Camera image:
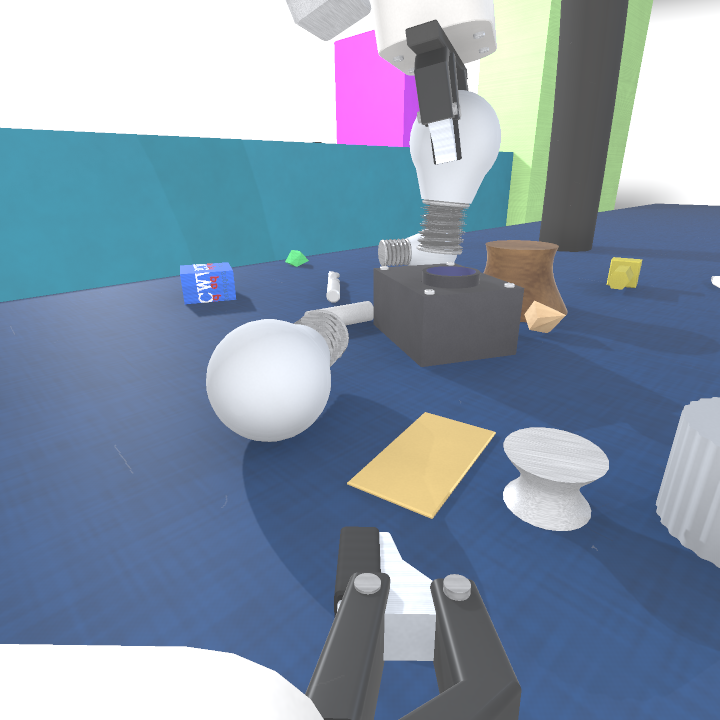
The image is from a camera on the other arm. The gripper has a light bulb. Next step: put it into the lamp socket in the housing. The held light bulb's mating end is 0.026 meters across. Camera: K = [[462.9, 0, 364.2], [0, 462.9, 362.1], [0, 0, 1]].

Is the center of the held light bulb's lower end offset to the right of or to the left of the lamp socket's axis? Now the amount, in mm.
7.2 mm left

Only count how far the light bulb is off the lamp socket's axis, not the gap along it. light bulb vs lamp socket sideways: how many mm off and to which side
7.2 mm, left

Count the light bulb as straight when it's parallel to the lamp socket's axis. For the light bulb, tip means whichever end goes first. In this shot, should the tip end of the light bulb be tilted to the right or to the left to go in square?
It should be tilted to the right.

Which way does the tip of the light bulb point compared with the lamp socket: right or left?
Left

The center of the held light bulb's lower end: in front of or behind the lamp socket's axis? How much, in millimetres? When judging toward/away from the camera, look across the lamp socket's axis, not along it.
Can't tell exactly from this view: somewhere between 6.0 mm in front and 6.0 mm behind. I'd look again from closer, or from another side.

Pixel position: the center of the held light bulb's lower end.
[438, 251]

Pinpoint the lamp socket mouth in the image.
[451, 270]

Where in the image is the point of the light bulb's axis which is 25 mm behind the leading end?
[445, 203]

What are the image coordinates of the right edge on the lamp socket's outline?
[476, 271]

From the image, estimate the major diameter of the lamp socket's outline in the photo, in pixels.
50

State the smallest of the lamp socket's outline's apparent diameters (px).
10

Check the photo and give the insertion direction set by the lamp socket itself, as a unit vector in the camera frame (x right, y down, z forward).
[0.01, 0.93, 0.38]

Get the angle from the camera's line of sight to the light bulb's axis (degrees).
84.2

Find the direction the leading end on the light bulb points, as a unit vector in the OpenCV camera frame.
[-0.09, 0.93, 0.34]

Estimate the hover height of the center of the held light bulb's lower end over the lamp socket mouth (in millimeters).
10.4

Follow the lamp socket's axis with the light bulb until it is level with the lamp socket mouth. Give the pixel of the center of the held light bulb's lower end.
[437, 270]

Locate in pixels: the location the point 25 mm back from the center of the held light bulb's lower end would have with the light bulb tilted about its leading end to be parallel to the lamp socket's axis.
[441, 203]
